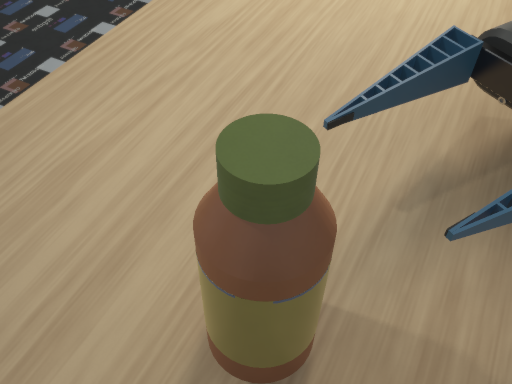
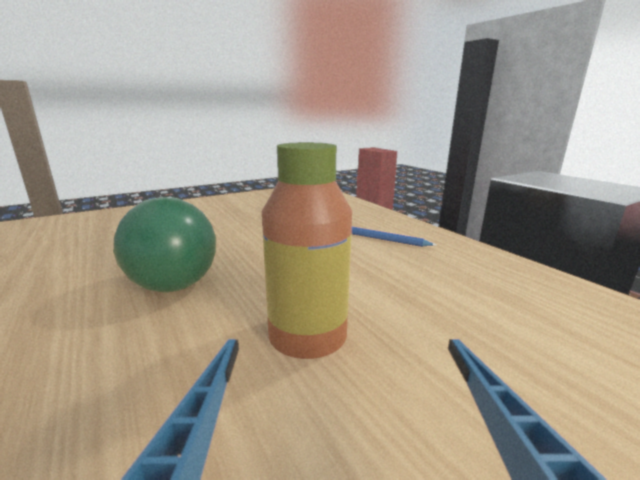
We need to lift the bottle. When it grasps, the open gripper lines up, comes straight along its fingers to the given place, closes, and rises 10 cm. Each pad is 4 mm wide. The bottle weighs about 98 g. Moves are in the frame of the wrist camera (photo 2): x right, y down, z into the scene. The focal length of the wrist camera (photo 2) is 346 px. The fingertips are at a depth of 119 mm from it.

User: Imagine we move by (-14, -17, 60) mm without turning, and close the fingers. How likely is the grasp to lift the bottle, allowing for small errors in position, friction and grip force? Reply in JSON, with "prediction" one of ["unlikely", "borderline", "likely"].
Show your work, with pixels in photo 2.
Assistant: Open fingertips: (239, 277) and (378, 277)
Their height above the table: 39 mm
Way in: clear.
The fingers overlap it by 17 mm from their tips.
Width at the pads: 42 mm
Once gripped, the pads press on it about 15° from head-on.
Weight: about 98 g
Center of mass: (307, 260)
The pads can hold that.
Answer: {"prediction": "likely"}

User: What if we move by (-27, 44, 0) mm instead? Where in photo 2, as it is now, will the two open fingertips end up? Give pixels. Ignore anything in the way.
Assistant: (159, 471) and (368, 469)

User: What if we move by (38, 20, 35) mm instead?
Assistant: (343, 365) and (503, 365)
